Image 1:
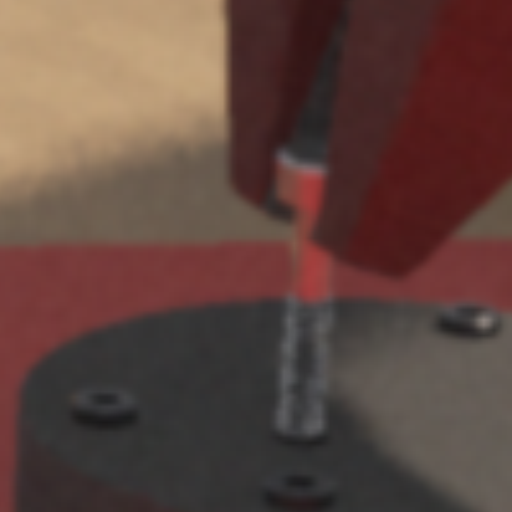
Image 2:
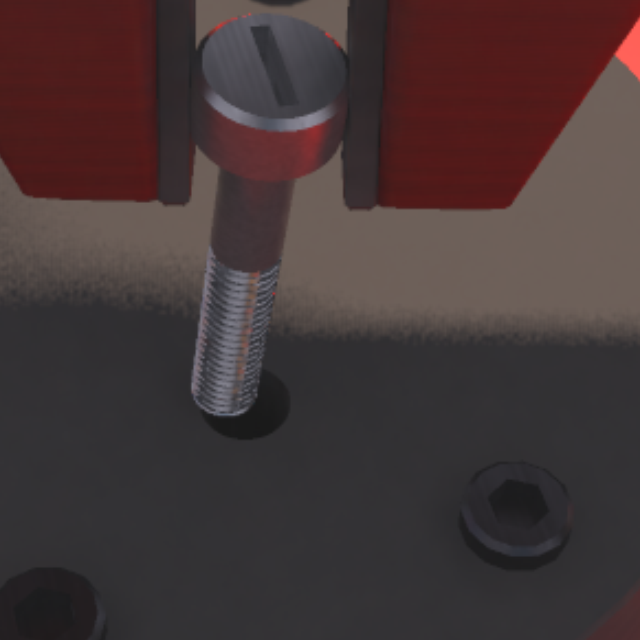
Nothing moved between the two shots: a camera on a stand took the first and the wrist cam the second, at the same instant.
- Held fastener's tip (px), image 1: [299, 428]
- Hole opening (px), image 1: [300, 437]
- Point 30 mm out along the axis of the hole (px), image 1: [322, 121]
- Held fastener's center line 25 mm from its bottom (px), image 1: [319, 176]
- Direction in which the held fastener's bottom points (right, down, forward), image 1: [-0.03, 0.88, 0.46]
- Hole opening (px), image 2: [245, 402]
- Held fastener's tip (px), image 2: [224, 390]
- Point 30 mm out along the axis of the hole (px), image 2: [249, 16]
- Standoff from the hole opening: 0.3 mm
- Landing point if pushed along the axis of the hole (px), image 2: [224, 393]
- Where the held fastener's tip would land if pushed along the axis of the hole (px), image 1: [299, 432]

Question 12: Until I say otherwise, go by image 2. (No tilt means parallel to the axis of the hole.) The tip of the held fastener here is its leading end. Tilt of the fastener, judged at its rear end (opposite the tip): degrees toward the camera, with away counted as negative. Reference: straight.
2°

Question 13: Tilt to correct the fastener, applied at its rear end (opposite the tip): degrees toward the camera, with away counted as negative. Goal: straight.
-2°

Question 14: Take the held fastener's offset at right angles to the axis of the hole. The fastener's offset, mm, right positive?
-1.2 mm

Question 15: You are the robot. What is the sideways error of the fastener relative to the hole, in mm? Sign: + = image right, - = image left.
-1.2 mm

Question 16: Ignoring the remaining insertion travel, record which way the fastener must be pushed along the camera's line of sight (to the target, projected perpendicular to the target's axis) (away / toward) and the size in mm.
Toward, 0.6 mm
